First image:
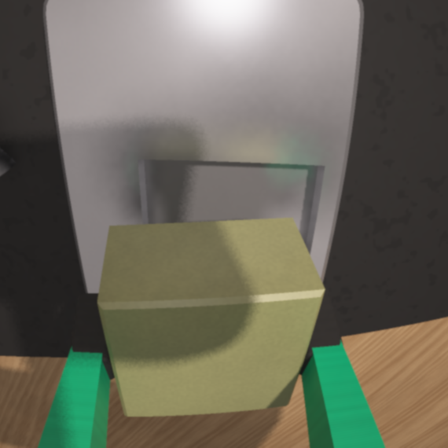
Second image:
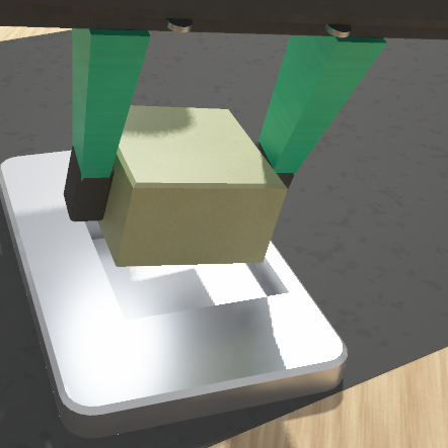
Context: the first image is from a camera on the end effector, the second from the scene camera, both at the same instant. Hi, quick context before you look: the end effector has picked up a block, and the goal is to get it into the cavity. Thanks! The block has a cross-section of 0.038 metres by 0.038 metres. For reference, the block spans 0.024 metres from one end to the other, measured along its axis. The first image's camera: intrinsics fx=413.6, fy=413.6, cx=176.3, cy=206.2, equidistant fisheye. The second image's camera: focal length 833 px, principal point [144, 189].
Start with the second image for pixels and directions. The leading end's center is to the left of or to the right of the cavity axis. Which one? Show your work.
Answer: Leading end at [167, 220], cavity at [181, 255]
Gap along the axis ≈ 14.5 mm
Pushed straight in, it lands at [164, 265]
Its miss has a component of 16.3 px to the left
Scale that way ≈ 3.72 px/mm
Offset = 16.3 / 3.72 = 4.4 mm
=> left

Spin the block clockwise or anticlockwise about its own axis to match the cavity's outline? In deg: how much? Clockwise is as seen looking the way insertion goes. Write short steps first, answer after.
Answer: Across its leading end, its midline runs from [99, 221] to [231, 220]
Matched to the cavity, that would run from [99, 221] to [231, 220]
So it's rolled about 0°
=> 0°

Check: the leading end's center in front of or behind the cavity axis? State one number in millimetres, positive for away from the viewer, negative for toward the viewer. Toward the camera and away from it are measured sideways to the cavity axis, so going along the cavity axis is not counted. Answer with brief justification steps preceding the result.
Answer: The second image: leading end at [167, 220], cavity at [181, 255]
The first image: leading end at [201, 286], cavity at [228, 240]
Let g be the gap along the axis, d the offset away from the second image's camera, and s the offset to the right in the second image
s ≈ -4.4 mm
In the second image it looks 8.5 mm out along the axis: 0.8 g + 0.6 d + 0.01 s = 8.5
In the first image it looks 10.9 mm out along the axis: 0.57 g - 0.76 d + 0.31 s = 10.9
Solving: g = 14.6 mm, d = -5.2 mm
=> -5.2

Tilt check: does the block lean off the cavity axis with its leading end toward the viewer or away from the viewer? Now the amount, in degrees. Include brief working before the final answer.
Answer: If it were straight, the block would be seen about 56° from end-on
It's seen about 57° from end-on
Its rear end leans 57 - 56 = 1° away from the viewer, so its leading end points toward the viewer
=> toward, 1°
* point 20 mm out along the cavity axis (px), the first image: [226, 292]
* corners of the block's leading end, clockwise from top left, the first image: [114, 226], [287, 218], [268, 331], [131, 338]
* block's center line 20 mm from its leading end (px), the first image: [209, 355]
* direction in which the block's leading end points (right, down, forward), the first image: [-0.04, -0.54, 0.84]
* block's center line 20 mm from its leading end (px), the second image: [183, 154]
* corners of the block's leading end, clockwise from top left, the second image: [83, 181], [208, 182], [257, 263], [117, 266]
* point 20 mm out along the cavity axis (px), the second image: [186, 193]
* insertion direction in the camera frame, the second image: [-0.03, 0.85, 0.53]
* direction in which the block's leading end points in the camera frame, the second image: [-0.19, 0.83, 0.52]
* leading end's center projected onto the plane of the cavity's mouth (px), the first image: [205, 250]
